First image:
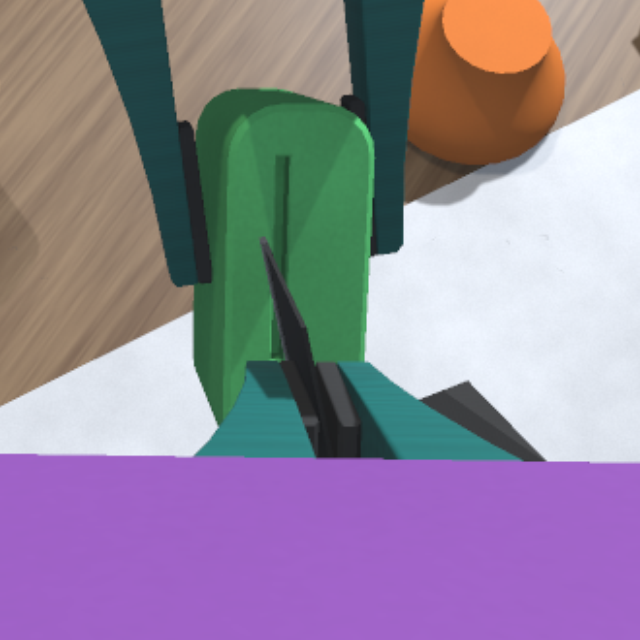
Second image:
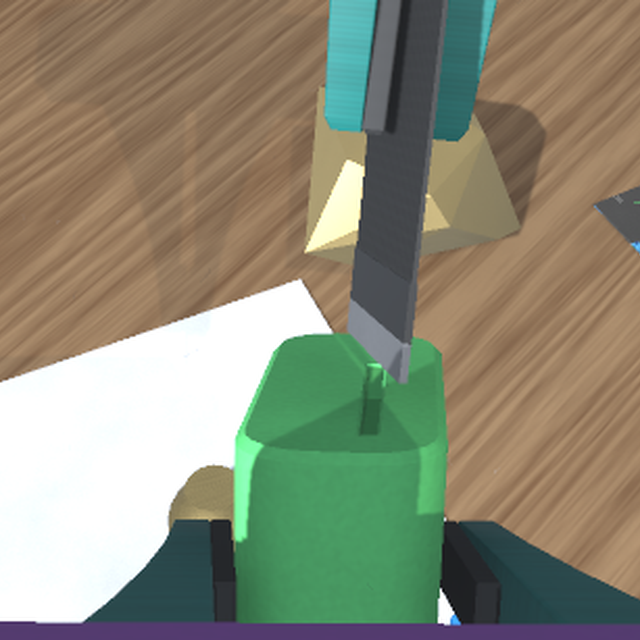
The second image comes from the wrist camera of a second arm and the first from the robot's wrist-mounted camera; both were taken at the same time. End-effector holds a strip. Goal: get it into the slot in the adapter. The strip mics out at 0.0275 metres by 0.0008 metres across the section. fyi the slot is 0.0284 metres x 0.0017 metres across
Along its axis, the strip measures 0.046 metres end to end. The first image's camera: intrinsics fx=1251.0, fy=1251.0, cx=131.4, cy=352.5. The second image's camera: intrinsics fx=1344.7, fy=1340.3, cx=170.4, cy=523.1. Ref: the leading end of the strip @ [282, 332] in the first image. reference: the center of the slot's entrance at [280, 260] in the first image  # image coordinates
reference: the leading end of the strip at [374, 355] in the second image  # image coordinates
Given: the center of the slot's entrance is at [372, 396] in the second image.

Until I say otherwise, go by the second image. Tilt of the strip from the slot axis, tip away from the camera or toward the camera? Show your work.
If it were straight, the strip would be seen about 77° from end-on
It's seen about 79° from end-on
Its back end leans 79 - 77 = 2° away from the camera, so its tip points toward the camera
Answer: Toward

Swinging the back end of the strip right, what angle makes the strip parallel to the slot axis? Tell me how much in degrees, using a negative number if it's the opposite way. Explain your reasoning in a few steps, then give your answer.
Tip at [374, 355]
30 mm back along its center line: [404, 67]
If it were straight, that would be at [384, 67]
The difference has a component of 19.5 px right
At about 9.91 px/mm, that's 19.5 / 9.91 = 2.0 mm
Its back end leans asin(2.0 / 30) = 4° that way, so its tip points left
Answer: -4

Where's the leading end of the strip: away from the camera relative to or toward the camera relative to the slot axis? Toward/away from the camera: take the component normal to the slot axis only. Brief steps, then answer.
The second image: tip at [374, 355], slot at [372, 396]
The first image: tip at [282, 332], slot at [280, 260]
Let g be the gap along the axis, d the offset away from the second image's camera, and s the offset to the right in the second image
s ≈ 0.0 mm
In the second image it looks 4.5 mm out along the axis: 0.97 g + 0.25 d = 4.5
In the first image it looks -6.5 mm across the axis (right is positive): -0.67 d - 0.74 s = -6.5
Solving: g = 2.1 mm, d = 9.7 mm
Answer: Away

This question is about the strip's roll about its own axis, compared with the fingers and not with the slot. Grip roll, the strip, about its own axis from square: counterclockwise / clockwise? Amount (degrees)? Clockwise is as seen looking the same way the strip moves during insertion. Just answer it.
Counterclockwise, 13 deg

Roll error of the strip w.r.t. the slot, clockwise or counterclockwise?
Counterclockwise
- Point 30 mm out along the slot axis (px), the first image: [325, 308]
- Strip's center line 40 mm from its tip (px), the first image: [322, 434]
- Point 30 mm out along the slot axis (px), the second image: [383, 92]
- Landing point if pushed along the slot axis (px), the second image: [373, 373]
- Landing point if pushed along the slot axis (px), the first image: [279, 329]

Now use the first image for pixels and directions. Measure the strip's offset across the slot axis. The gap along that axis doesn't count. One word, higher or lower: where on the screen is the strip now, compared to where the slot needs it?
lower

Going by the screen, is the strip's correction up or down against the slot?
The correction is up on the screen.
